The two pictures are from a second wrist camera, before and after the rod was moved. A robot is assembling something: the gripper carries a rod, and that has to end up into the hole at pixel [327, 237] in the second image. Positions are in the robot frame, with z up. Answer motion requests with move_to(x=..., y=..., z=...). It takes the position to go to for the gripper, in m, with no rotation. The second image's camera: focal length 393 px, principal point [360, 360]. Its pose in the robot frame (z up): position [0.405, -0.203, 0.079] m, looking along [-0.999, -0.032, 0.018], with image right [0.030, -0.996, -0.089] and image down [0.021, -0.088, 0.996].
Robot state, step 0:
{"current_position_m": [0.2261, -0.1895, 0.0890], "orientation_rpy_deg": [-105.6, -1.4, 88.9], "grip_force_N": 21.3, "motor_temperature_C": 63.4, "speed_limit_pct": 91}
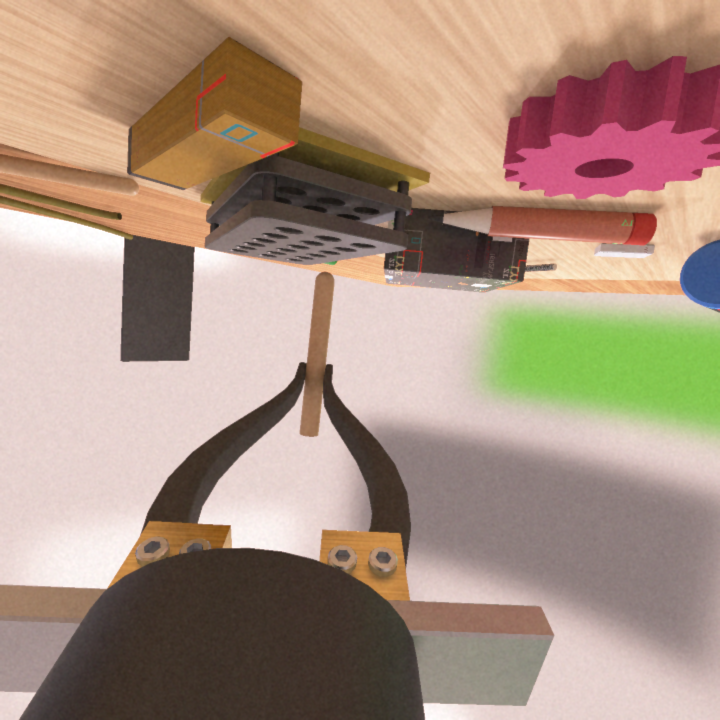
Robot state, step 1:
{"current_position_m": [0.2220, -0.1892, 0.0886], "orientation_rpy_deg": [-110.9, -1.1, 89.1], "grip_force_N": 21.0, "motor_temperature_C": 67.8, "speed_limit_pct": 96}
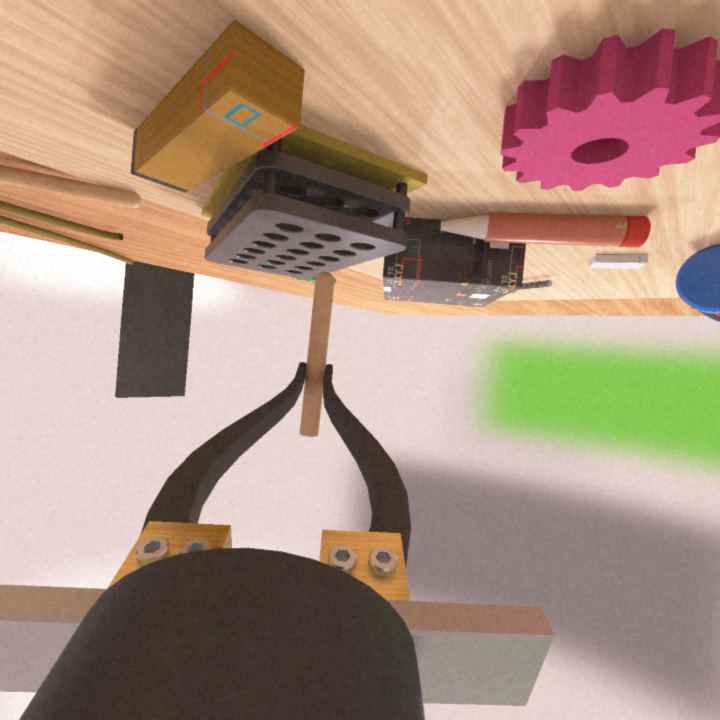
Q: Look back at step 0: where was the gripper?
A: [0.2261, -0.1895, 0.0890]
